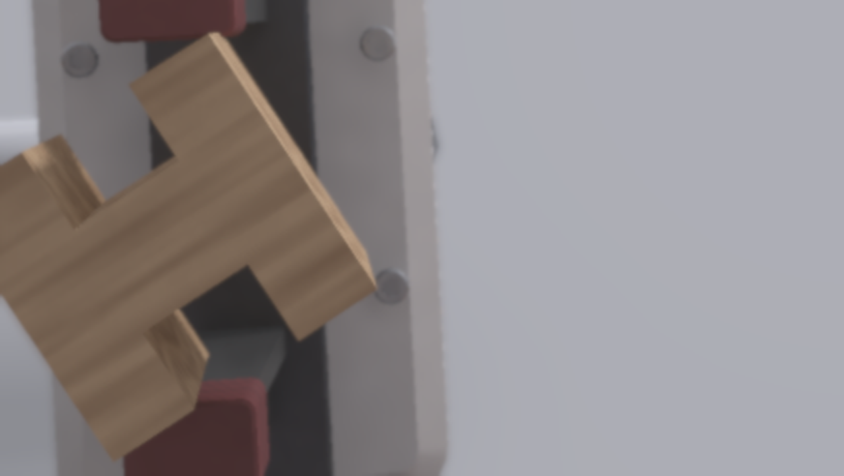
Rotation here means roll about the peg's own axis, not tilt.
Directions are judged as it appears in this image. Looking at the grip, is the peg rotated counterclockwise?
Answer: Yes

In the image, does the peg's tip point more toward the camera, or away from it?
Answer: Toward

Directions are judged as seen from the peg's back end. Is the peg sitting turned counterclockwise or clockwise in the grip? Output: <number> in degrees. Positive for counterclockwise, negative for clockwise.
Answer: -30
